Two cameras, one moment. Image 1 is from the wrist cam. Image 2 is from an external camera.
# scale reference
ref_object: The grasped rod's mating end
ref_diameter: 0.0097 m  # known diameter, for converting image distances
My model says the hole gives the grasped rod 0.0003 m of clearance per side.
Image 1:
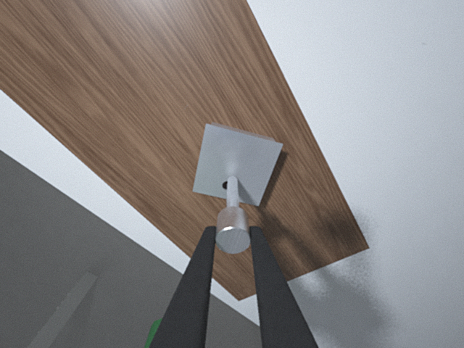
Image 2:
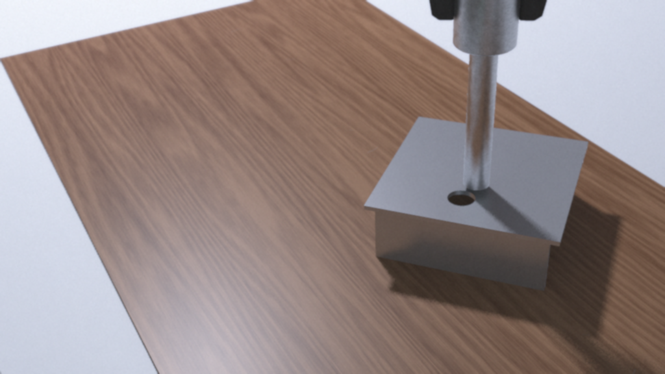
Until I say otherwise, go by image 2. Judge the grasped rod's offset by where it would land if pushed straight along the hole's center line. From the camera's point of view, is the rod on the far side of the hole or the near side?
The far side
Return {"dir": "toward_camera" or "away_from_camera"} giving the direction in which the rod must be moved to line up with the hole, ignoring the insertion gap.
{"dir": "toward_camera"}
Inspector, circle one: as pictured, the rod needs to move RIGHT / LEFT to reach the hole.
Left
